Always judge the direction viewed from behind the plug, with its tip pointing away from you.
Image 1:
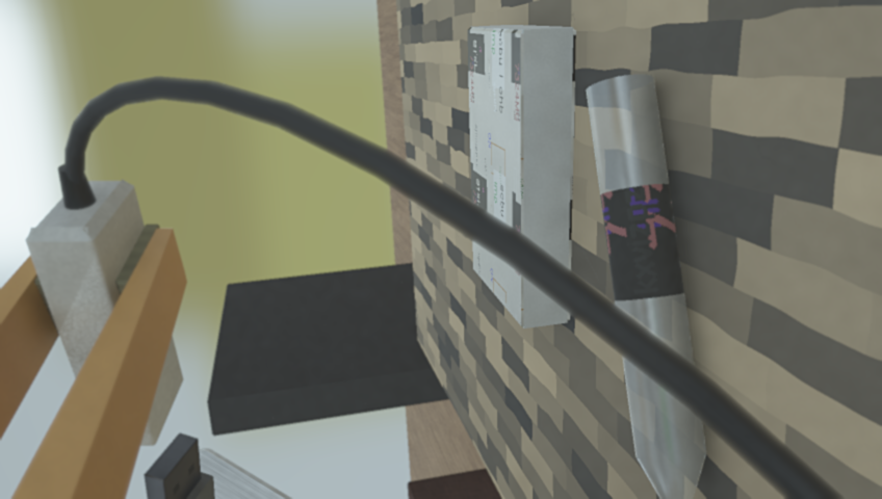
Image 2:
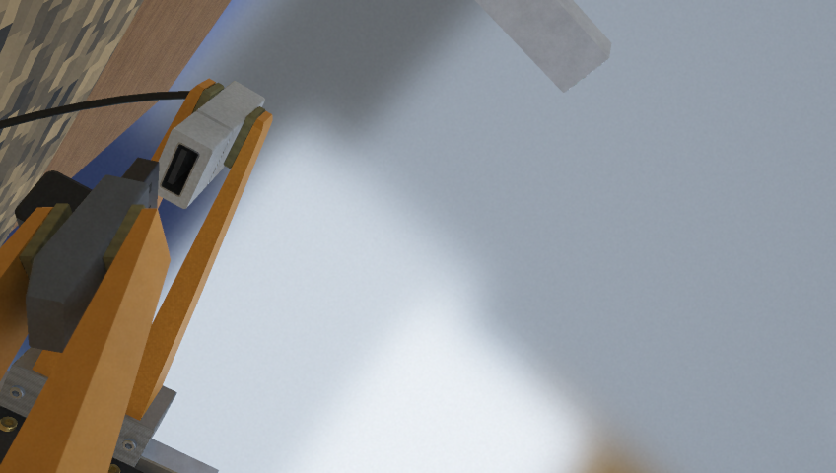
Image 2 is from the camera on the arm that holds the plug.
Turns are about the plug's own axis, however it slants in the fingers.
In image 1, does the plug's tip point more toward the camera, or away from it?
toward
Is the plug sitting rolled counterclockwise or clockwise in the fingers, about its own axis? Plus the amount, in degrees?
clockwise, 13 deg
